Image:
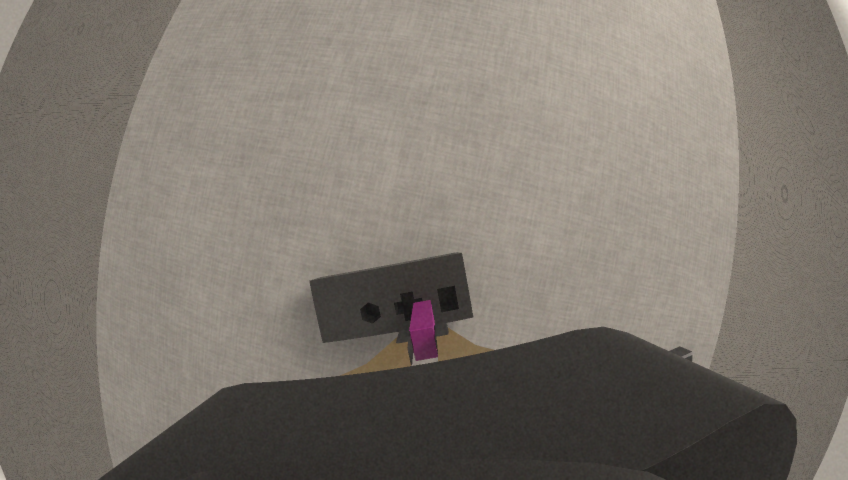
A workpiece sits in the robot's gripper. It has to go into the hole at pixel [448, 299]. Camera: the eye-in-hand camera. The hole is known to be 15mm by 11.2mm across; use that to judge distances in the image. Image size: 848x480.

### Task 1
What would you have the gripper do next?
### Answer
Shift the workpiece 1.5 cm right and 0.8 cm toward the top of the picture. Then guide it straight in.
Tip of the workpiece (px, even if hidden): (424, 312)
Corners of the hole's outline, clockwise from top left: (437, 289), (454, 285), (458, 309), (441, 312)
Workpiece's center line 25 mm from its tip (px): (424, 322)
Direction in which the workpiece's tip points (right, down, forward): [0.00, 0.00, 1.00]
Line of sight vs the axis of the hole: 10°
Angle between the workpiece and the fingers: 0°

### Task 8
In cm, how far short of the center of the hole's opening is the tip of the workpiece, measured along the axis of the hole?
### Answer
Can't tell exactly from nearly end-on: about 0 to 0.7 cm. A look from the side would settle it.
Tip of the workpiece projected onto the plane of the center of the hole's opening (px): (424, 312)
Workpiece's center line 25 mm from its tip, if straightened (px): (424, 321)
